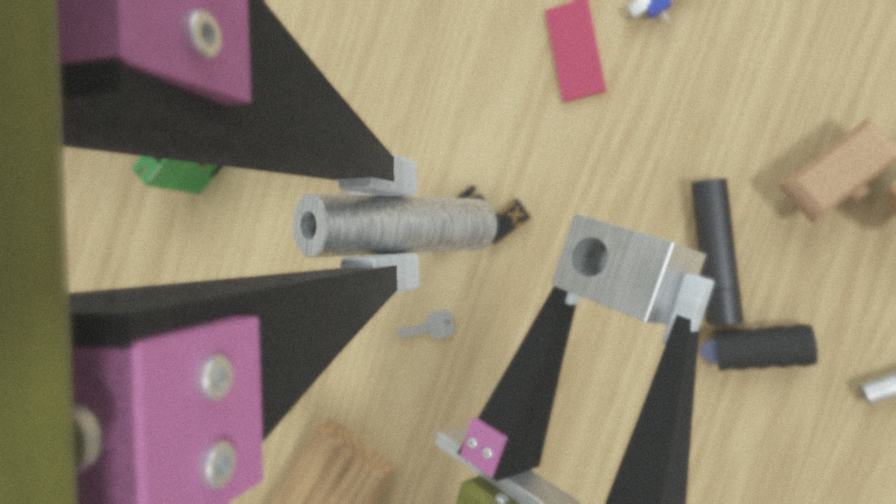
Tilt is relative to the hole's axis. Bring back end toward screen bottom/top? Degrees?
Toward screen top, 10°
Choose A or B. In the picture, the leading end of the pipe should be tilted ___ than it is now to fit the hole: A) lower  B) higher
A
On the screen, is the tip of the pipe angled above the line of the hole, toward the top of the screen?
Yes
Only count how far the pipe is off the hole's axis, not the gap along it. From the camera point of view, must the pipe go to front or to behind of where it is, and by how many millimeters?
To behind, 2.8 mm
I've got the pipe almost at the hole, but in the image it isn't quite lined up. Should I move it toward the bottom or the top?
bottom
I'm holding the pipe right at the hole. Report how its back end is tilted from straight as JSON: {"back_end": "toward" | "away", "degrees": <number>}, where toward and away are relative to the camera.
{"back_end": "away", "degrees": 3}
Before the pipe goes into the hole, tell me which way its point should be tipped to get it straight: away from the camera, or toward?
Away
